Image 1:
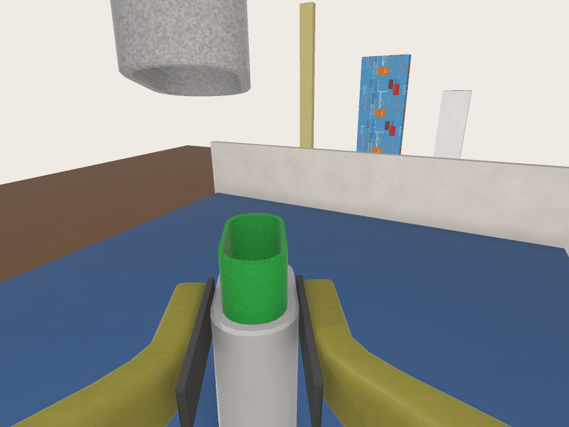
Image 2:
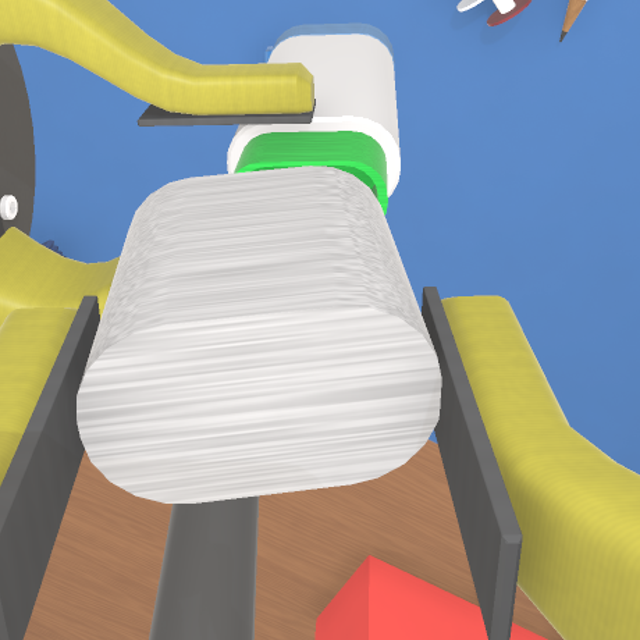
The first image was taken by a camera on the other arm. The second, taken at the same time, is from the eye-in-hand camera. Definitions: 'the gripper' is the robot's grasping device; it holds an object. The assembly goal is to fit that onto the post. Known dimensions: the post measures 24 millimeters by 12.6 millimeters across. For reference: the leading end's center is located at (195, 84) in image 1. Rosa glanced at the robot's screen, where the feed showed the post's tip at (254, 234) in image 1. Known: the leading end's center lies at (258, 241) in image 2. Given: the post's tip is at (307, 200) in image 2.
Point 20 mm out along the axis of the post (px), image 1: (250, 130)
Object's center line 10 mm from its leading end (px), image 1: (189, 15)
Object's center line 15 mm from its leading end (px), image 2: (260, 314)
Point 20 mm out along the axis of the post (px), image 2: (294, 270)
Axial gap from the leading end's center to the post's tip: 28 mm
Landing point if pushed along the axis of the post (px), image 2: (284, 148)
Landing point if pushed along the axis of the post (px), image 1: (208, 241)
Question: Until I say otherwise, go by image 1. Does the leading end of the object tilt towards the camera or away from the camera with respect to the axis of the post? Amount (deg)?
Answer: 9 deg towards
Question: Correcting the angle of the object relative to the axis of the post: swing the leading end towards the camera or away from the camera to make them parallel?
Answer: Away
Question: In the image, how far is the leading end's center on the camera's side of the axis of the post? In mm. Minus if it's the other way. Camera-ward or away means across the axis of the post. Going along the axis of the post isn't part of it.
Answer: 2
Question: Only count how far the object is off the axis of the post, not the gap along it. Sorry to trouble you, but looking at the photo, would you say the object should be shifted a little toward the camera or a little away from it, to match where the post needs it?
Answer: away
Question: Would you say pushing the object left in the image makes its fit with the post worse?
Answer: Yes
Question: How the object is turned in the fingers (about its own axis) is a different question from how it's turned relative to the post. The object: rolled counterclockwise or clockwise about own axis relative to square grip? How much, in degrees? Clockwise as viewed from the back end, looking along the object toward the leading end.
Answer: 4 deg counterclockwise
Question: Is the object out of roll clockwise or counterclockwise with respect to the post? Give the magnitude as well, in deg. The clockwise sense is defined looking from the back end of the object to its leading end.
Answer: 1 deg counterclockwise
